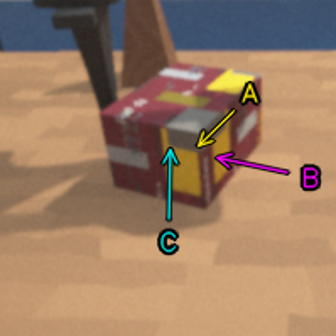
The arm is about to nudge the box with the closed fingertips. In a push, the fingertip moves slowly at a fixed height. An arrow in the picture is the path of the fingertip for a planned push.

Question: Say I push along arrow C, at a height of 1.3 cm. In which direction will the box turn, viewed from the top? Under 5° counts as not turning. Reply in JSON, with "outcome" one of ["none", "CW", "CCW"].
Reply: {"outcome": "CW"}
